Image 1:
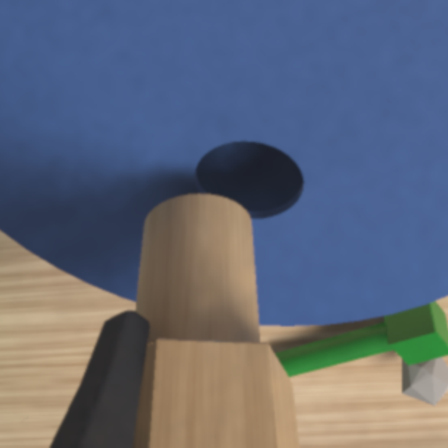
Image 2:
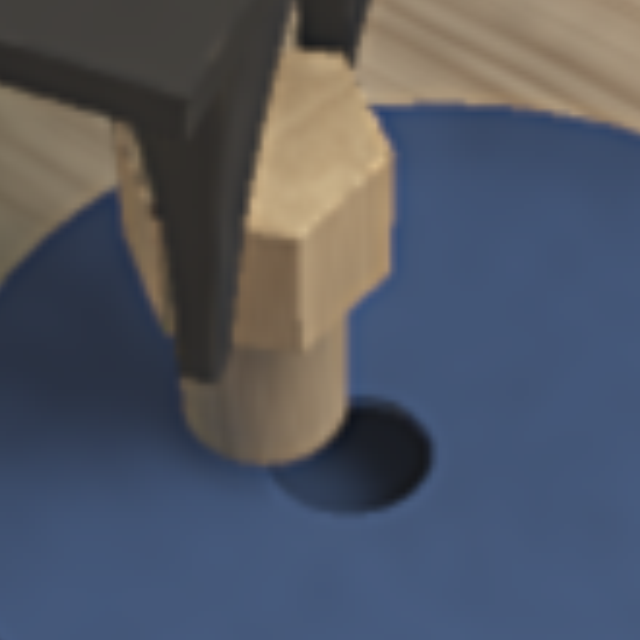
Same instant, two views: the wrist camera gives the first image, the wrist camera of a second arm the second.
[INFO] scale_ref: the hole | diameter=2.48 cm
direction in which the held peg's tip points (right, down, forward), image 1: [-0.08, -0.66, 0.74]
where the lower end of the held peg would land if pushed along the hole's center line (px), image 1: (203, 203)
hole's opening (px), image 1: (248, 182)

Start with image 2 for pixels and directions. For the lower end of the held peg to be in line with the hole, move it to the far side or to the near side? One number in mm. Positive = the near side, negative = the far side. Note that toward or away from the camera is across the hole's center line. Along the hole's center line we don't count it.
+5.0

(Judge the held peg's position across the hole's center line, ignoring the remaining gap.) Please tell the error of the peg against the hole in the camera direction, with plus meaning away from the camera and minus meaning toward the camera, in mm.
+5.0 mm

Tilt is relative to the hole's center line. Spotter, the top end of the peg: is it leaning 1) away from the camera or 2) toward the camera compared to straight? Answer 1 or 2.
2

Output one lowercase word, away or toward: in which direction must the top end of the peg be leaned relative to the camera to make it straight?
away
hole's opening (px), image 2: (350, 453)
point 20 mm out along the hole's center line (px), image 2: (348, 353)
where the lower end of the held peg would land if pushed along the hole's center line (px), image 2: (266, 432)
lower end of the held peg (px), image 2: (264, 397)
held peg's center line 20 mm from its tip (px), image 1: (197, 313)

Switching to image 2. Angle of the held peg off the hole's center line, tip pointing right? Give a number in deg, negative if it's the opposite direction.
0
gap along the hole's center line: 7.3 mm
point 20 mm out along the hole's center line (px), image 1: (240, 256)
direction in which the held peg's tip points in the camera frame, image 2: [-0.03, 0.56, 0.83]
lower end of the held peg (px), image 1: (198, 227)

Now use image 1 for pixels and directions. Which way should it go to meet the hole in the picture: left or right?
Right

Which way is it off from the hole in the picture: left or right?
Left
